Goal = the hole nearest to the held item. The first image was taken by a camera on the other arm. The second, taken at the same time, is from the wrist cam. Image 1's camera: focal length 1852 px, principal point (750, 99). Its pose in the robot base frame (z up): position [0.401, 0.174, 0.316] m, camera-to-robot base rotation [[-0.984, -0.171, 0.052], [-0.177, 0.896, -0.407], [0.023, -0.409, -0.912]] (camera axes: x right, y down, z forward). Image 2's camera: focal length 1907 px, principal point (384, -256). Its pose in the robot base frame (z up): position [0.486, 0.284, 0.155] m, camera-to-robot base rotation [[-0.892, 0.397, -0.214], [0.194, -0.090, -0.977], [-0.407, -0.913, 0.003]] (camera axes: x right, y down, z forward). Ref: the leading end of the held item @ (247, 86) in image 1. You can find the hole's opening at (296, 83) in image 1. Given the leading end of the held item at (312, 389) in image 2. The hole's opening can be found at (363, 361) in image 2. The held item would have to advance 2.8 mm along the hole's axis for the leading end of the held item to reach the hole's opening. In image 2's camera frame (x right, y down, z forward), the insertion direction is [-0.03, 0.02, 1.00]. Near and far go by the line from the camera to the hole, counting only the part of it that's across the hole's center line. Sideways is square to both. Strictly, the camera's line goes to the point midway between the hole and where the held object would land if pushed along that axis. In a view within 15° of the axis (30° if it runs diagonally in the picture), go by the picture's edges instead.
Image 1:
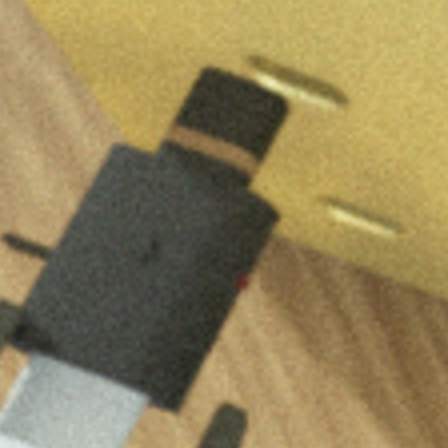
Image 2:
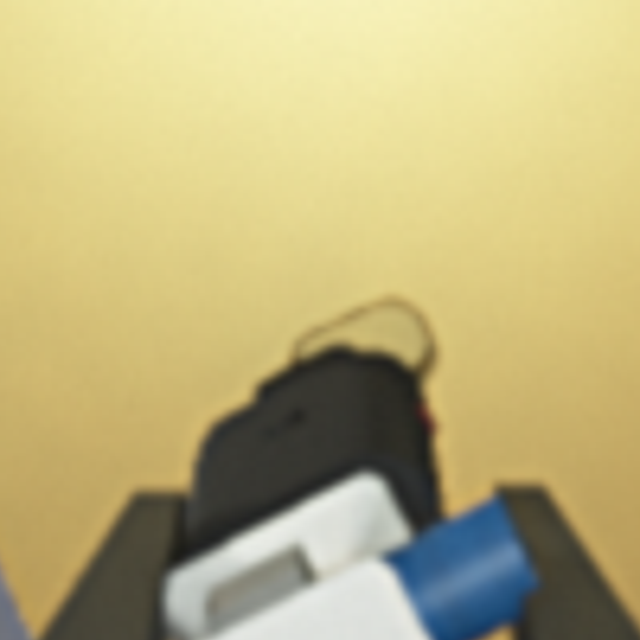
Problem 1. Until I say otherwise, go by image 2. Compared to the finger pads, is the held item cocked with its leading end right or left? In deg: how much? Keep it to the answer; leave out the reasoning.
0 degrees
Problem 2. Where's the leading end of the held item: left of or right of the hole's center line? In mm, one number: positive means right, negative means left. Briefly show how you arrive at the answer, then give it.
Leading end at (312, 389), hole at (363, 361)
Gap along the axis ≈ 2.8 mm
Pushed straight in, it lands at (313, 381)
Its miss has a component of 49.9 px left
Scale that way ≈ 9.67 px/mm
Offset = 49.9 / 9.67 = 5.2 mm
=> -5.2
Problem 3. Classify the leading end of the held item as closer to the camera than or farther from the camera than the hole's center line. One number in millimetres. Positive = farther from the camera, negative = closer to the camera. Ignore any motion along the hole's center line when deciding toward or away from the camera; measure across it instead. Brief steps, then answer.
Image 2: leading end at (312, 389), hole at (363, 361)
Image 1: leading end at (247, 86), hole at (296, 83)
Let g be the gap along the axis, d the offset away from image 2's camera, and s the offset to the right in image 2
s ≈ -5.2 mm
In image 2 it looks 2.4 mm out along the axis: 0.29 g + 0.95 d + 0.04 s = 2.4
In image 1 it looks 3.2 mm out along the axis: 0.95 g + 0.3 d + 0.01 s = 3.2
Solving: g = 2.8 mm, d = 1.9 mm
=> 1.9
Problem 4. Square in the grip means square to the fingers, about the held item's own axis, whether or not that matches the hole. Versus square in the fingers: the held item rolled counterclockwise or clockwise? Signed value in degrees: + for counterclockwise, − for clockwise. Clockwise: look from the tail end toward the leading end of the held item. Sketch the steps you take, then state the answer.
Across its leading end, its midline runs from (262, 416) to (363, 363)
Square in the fingers, that would run from (255, 390) to (369, 388)
So it's rolled about 27° counterclockwise
=> 27
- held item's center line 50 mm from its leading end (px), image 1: (53, 443)
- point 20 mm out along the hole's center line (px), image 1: (224, 218)
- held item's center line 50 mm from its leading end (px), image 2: (308, 612)
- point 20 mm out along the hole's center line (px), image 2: (366, 428)
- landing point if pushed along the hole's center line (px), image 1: (257, 68)
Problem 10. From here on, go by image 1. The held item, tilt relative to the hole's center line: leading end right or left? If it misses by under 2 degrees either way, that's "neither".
neither
